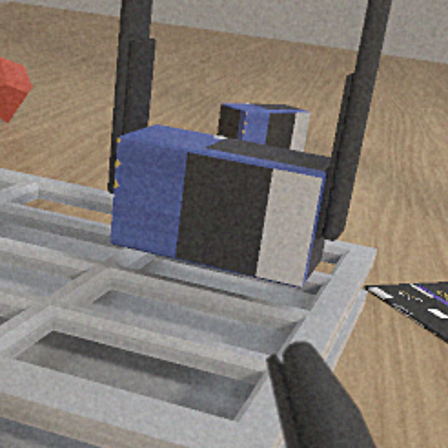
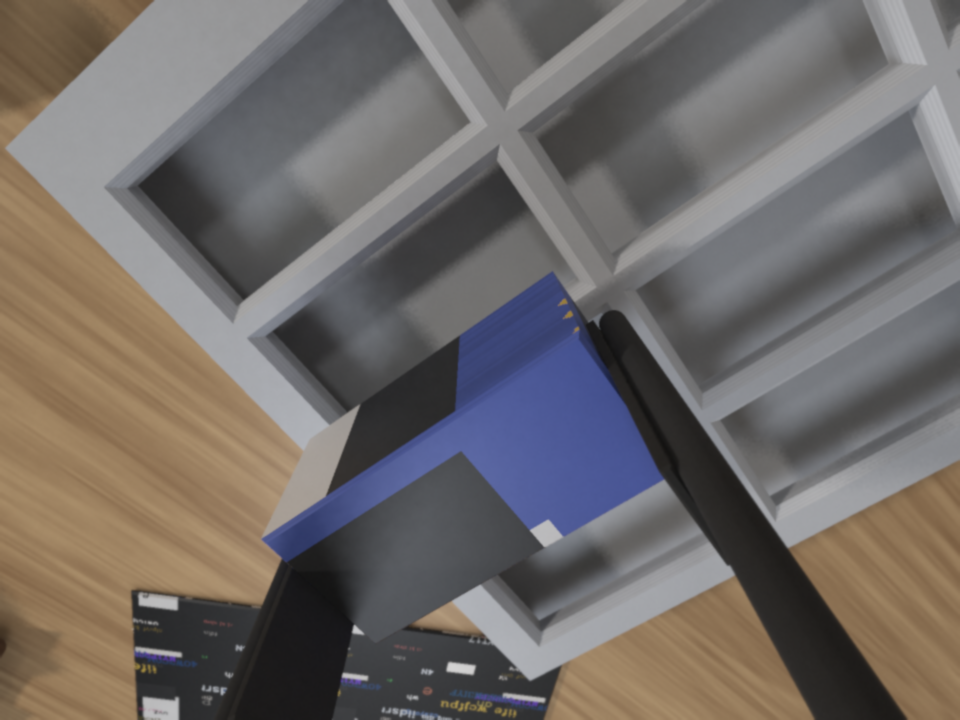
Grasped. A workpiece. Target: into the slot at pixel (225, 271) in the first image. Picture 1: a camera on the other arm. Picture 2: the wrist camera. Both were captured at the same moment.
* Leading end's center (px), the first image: (217,254)
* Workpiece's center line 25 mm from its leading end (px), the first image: (229,162)
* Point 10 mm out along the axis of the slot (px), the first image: (230,239)
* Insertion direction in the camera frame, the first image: [-0.12, 0.89, 0.43]
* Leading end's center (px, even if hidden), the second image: (467,409)
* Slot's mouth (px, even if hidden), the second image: (523,441)
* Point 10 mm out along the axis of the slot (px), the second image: (527,468)
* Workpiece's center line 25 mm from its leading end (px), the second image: (465,492)
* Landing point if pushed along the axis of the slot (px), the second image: (468,385)
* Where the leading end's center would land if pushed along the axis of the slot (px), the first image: (212,289)
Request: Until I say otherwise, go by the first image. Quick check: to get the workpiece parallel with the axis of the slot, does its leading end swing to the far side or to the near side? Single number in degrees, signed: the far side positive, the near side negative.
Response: 0
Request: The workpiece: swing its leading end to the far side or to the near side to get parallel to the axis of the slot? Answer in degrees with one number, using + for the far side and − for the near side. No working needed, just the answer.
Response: 0
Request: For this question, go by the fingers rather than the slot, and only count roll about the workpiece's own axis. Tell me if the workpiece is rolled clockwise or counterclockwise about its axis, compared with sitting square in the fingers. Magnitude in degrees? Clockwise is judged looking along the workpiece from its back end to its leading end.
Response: 0 deg
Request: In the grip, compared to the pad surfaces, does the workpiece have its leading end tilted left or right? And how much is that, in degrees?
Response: 0 deg
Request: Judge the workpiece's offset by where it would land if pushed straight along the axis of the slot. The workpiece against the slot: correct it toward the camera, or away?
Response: away
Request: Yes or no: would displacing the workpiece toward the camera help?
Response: No
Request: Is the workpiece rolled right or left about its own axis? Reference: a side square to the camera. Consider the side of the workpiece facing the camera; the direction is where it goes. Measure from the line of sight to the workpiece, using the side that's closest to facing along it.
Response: Left
